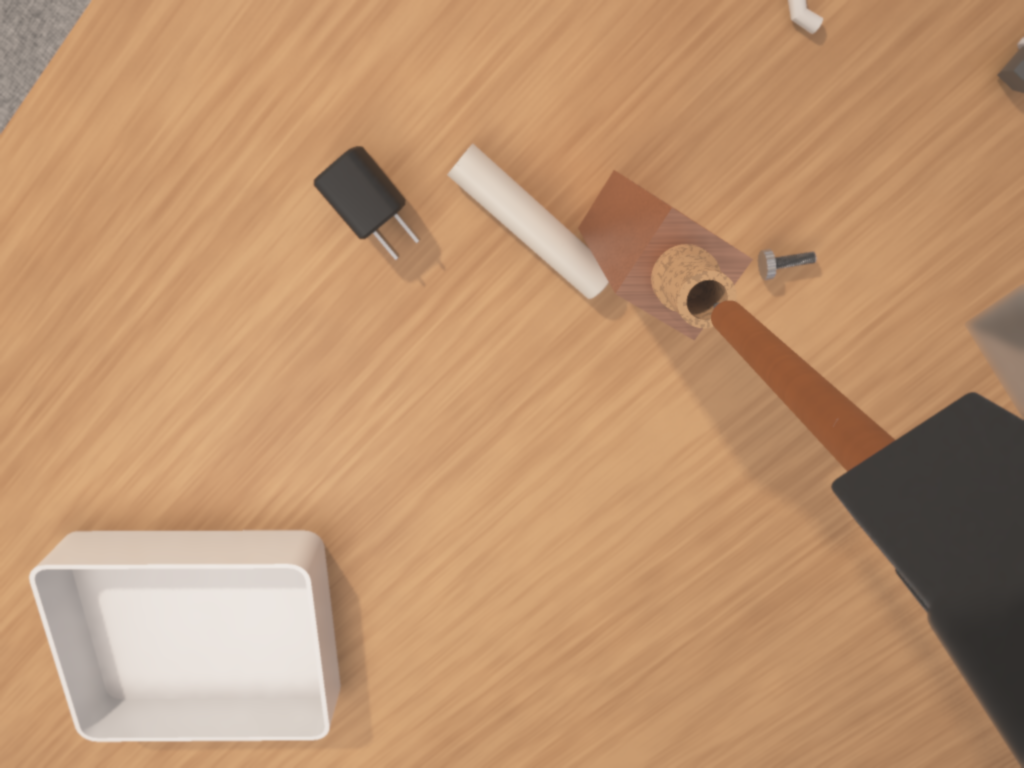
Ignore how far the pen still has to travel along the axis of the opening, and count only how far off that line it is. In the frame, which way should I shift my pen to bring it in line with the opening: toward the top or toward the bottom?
bottom
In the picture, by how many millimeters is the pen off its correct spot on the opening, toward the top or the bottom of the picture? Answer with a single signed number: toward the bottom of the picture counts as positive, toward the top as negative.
-0.7 mm
